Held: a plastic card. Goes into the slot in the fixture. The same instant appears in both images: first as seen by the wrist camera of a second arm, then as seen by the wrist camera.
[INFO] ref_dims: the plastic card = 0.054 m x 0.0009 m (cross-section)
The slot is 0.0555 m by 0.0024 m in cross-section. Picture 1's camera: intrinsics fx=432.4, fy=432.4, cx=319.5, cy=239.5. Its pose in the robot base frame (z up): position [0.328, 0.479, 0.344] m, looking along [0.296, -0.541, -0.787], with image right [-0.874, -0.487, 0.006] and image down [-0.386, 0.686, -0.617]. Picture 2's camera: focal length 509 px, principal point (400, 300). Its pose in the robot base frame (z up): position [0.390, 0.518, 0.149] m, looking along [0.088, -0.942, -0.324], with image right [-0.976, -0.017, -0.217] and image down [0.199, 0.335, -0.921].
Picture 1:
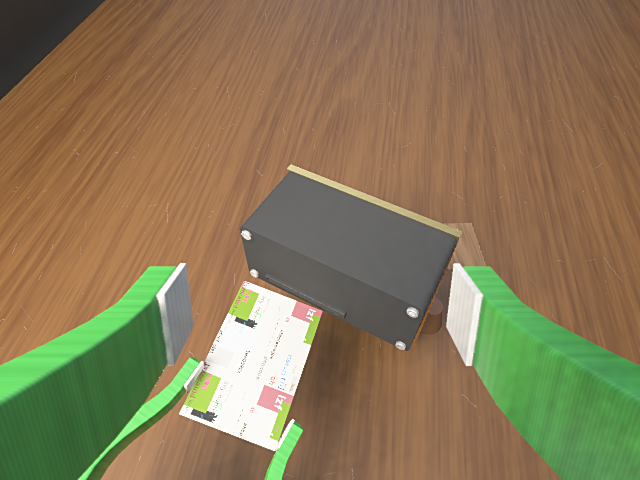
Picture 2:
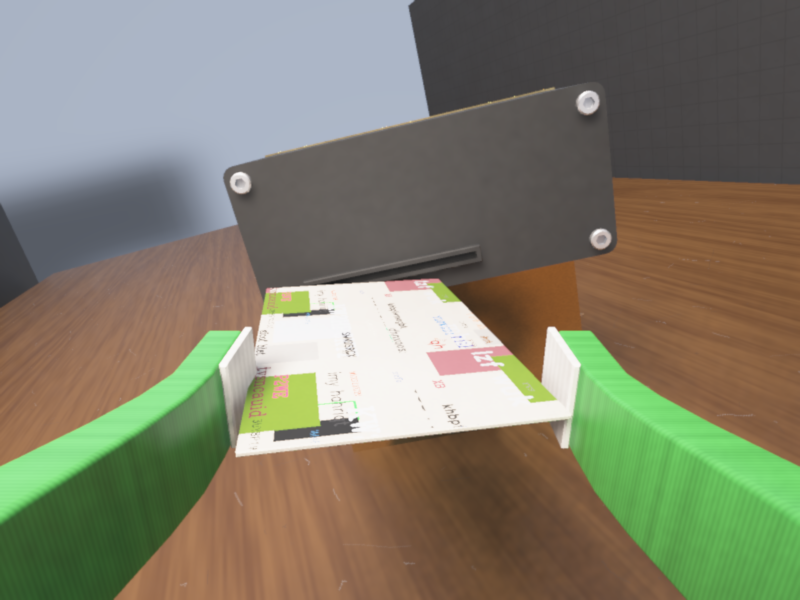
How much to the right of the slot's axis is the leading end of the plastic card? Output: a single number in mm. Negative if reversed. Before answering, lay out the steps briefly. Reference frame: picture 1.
Leading end at (283, 295), slot at (303, 297)
Gap along the axis ≈ 5.6 mm
Pushed straight in, it lands at (287, 289)
Its miss has a component of 17.3 px to the left
Scale that way ≈ 1.55 px/mm
Offset = 17.3 / 1.55 = 11.2 mm
Final answer: -11.2
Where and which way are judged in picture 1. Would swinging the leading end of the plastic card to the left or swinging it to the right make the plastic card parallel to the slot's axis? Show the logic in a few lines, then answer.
Leading end at (283, 295)
50 mm back along its center line: (253, 368)
If it were straight, that would be at (237, 361)
The difference has a component of 17.6 px to the right
At about 1.74 px/mm, that's 17.6 / 1.74 = 10.1 mm
Its tail end leans asin(10.1 / 50) = 12° that way, so its leading end points to the left
Final answer: right
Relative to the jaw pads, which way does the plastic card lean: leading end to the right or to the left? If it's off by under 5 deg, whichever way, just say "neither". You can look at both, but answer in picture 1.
left
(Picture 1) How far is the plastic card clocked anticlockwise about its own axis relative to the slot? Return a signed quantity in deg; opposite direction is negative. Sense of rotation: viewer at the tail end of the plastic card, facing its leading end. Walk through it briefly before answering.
Across its leading end, its midline runs from (245, 281) to (320, 310)
Matched to the slot, that would run from (246, 285) to (321, 306)
So it's rolled about 12° clockwise
Final answer: -12
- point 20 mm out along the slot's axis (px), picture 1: (287, 321)
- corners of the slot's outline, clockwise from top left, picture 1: (267, 278), (342, 315), (342, 316), (267, 280)
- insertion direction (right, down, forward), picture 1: [0.49, -0.69, 0.54]
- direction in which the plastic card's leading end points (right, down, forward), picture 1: [0.29, -0.76, 0.58]
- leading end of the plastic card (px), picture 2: (355, 284)
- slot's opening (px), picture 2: (392, 272)
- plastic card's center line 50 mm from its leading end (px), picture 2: (379, 346)
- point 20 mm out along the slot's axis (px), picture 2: (389, 291)
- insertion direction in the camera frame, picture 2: [0.02, -0.34, 0.94]
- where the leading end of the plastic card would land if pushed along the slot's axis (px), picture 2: (356, 279)
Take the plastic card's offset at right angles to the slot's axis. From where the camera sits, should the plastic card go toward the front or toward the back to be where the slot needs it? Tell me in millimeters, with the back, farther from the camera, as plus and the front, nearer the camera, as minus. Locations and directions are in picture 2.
-5.0 mm
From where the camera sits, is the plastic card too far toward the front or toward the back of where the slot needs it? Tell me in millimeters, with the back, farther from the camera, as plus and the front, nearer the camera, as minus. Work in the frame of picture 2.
+5.0 mm
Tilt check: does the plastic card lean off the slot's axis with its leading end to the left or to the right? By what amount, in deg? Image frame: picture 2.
left, 11 deg
